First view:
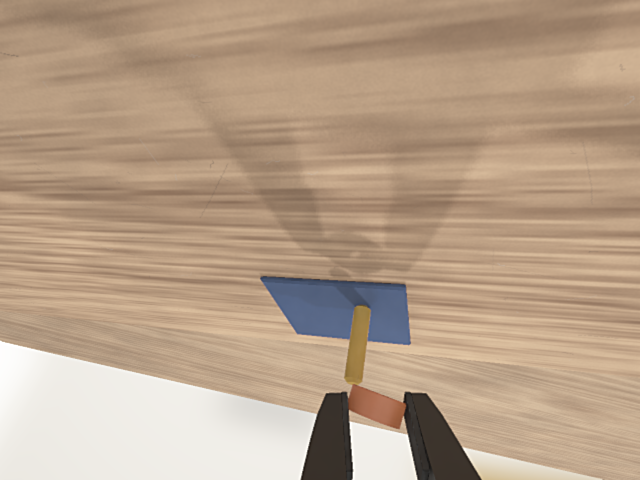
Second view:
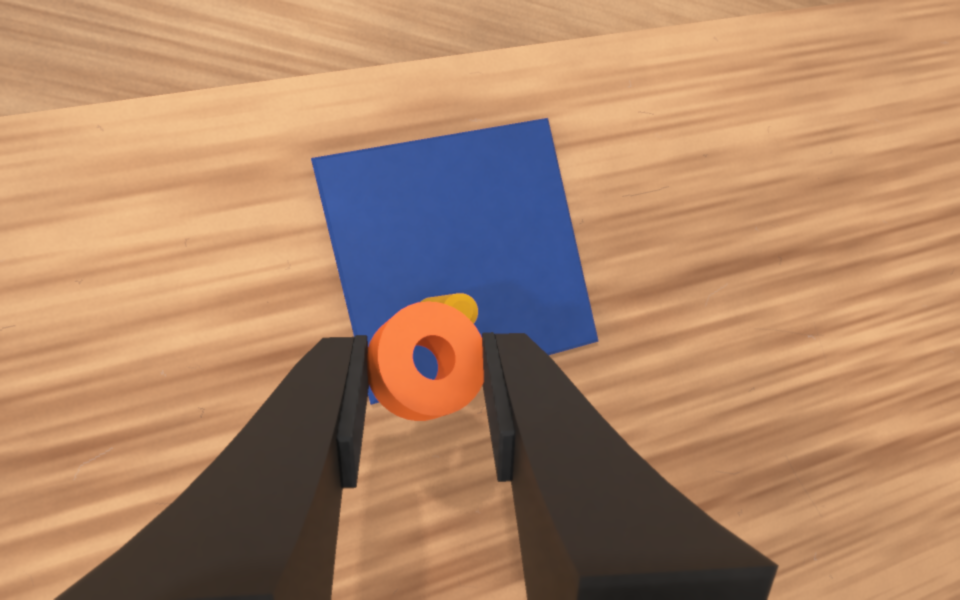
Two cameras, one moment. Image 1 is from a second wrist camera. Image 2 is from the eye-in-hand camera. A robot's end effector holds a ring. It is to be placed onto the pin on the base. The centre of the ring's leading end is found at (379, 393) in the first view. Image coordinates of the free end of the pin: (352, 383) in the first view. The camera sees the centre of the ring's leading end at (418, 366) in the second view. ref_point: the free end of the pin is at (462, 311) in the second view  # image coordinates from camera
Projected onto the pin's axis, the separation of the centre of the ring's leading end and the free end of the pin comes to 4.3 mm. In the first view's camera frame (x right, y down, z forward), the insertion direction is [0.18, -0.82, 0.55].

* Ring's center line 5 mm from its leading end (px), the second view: (427, 361)

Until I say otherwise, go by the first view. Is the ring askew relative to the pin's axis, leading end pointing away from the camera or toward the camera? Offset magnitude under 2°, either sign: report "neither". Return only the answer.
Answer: Toward

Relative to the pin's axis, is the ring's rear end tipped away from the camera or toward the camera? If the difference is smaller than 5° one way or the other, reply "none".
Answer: Away
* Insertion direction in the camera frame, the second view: [-0.27, 0.02, 0.96]
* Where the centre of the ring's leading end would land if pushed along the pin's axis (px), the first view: (380, 381)
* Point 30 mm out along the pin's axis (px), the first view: (341, 470)

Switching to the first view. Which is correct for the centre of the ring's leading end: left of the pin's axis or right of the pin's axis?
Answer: Right

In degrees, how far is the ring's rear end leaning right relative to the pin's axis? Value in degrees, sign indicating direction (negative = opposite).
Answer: -11
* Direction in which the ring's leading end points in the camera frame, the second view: [-0.41, 0.27, 0.87]
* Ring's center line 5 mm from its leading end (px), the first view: (375, 407)

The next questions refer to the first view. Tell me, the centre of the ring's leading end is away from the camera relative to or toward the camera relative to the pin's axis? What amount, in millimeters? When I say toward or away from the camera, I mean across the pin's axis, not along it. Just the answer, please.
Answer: Toward, 9 mm

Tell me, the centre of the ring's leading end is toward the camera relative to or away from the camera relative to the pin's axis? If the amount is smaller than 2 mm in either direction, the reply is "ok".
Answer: Toward
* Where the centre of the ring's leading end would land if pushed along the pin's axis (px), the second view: (414, 364)

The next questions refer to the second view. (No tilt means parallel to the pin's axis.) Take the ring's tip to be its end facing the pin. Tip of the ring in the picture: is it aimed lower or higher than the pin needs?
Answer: lower

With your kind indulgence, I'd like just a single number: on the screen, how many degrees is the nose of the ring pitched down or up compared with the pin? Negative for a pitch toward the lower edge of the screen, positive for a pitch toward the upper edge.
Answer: -15°

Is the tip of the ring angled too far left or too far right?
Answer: Too far left

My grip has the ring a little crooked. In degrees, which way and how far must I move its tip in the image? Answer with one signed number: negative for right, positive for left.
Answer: -10°
